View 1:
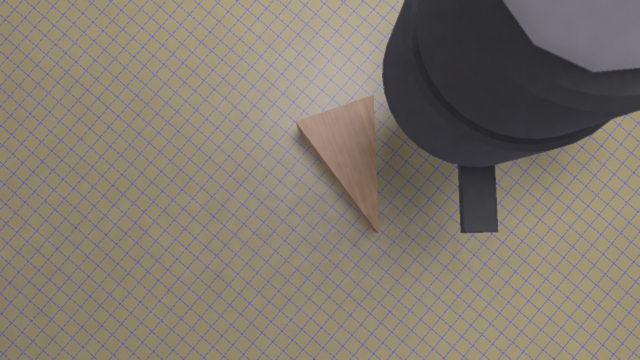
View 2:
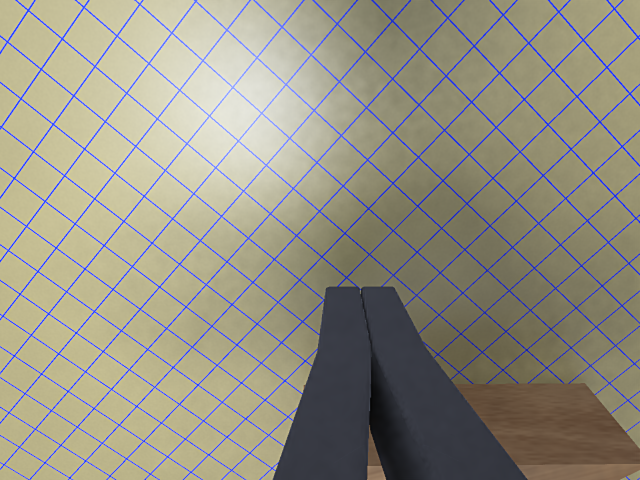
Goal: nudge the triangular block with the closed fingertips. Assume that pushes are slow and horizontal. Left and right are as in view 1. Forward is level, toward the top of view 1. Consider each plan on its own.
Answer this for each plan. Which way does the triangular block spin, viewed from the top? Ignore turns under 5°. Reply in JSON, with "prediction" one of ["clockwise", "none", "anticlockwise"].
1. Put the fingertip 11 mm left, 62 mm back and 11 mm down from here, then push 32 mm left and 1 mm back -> {"prediction": "clockwise"}
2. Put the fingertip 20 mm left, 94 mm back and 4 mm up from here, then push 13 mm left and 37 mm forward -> {"prediction": "none"}
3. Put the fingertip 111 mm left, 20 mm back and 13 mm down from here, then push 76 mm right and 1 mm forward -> {"prediction": "clockwise"}
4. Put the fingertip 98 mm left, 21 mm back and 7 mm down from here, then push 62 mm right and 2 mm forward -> {"prediction": "clockwise"}
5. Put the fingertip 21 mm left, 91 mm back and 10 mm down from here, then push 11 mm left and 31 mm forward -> {"prediction": "none"}
